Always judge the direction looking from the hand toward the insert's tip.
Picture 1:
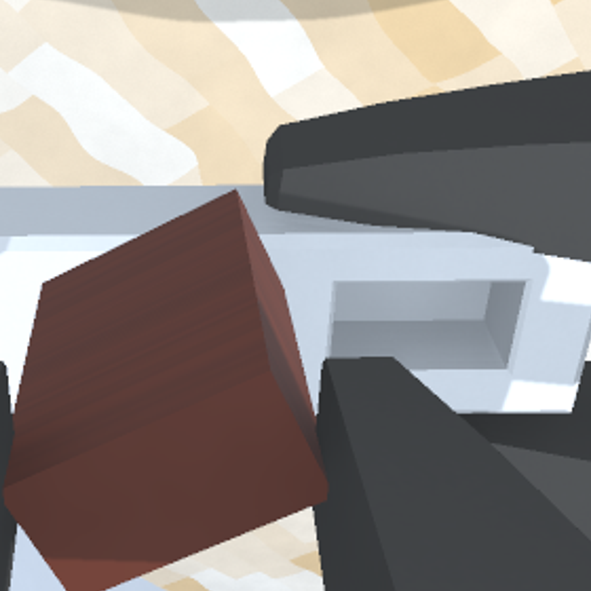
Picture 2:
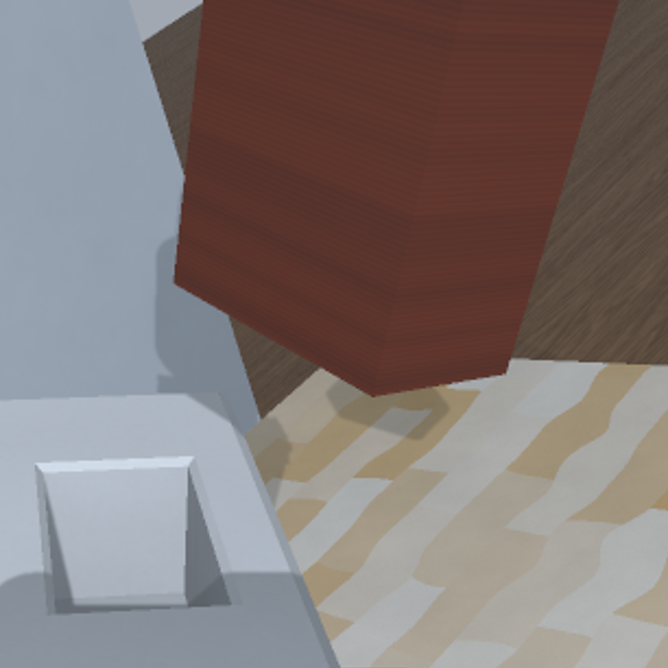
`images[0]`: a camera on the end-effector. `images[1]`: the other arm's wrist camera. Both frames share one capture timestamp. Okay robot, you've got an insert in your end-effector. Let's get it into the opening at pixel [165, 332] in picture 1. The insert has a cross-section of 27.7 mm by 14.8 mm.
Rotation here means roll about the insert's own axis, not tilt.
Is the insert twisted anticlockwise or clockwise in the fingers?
Anticlockwise

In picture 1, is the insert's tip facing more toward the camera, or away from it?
Away
